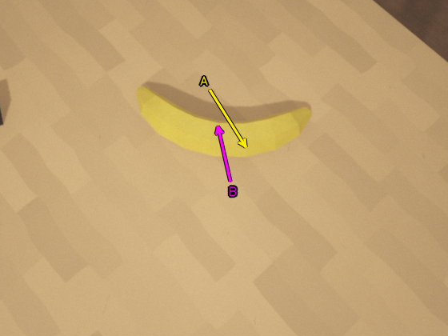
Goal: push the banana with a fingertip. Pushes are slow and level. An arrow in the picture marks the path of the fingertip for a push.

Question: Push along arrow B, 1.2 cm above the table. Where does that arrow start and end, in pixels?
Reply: From (230, 180) to (218, 127)

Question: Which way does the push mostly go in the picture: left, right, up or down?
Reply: up

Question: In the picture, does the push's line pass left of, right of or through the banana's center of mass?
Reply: Through it

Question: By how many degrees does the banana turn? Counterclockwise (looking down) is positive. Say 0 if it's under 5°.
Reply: 0
